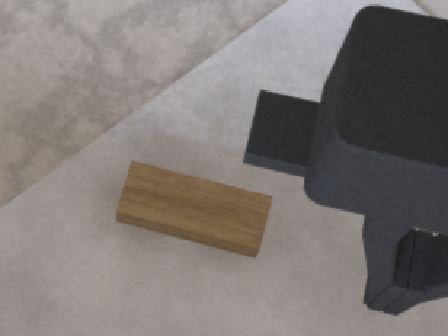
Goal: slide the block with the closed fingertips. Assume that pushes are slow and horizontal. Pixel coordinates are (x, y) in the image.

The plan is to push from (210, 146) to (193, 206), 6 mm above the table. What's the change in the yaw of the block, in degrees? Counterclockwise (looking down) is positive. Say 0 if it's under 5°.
0
